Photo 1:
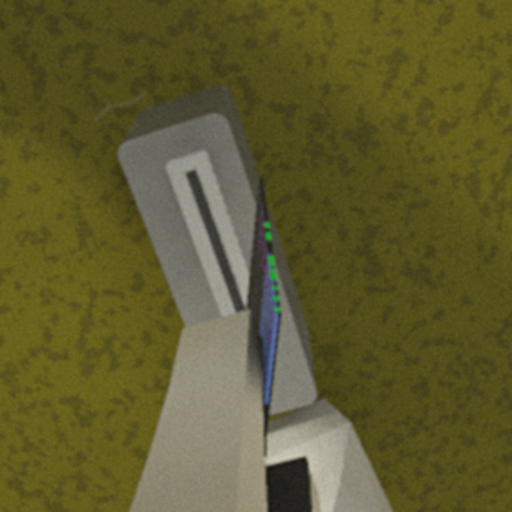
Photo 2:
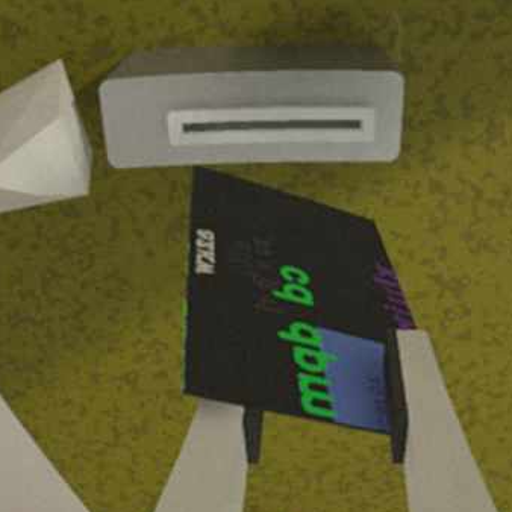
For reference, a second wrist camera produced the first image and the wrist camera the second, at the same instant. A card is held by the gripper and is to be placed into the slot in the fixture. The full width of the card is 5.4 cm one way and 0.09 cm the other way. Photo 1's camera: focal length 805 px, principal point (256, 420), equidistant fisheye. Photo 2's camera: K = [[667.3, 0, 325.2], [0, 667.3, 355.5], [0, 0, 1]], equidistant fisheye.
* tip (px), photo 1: (249, 288)
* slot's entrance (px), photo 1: (223, 264)
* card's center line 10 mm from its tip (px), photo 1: (250, 302)
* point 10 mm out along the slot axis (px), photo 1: (222, 279)
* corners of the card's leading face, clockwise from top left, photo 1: (258, 183), (262, 183), (242, 384), (238, 384)
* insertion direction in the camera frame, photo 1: [-0.01, -0.57, 0.82]
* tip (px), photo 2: (286, 193)
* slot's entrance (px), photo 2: (271, 125)
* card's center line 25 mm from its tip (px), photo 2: (296, 240)
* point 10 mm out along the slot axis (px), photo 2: (270, 136)
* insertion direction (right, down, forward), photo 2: [-0.05, -0.63, 0.78]
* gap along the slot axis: 31.2 mm
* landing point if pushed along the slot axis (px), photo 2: (287, 152)
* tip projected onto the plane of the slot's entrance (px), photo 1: (249, 239)
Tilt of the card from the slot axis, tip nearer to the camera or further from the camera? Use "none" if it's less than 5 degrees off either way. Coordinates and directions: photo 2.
none
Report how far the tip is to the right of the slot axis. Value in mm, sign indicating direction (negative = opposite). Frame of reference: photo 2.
5.3
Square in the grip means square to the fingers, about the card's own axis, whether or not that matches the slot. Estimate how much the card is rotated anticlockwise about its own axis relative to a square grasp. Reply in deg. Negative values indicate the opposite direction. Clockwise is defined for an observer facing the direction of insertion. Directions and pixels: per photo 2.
-24
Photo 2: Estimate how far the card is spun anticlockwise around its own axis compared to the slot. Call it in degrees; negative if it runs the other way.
-23
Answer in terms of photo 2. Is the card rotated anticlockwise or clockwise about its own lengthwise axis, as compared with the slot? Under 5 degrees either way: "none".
clockwise
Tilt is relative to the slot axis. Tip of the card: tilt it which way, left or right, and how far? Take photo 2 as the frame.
5° to the right
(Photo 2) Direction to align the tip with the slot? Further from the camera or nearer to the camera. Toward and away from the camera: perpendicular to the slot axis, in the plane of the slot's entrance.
nearer
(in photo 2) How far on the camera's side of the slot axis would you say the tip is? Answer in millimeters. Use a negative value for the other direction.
-8.9
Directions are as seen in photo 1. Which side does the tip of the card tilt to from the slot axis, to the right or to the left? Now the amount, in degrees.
0 degrees
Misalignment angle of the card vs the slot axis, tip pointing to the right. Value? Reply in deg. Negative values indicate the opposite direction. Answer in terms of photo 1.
0
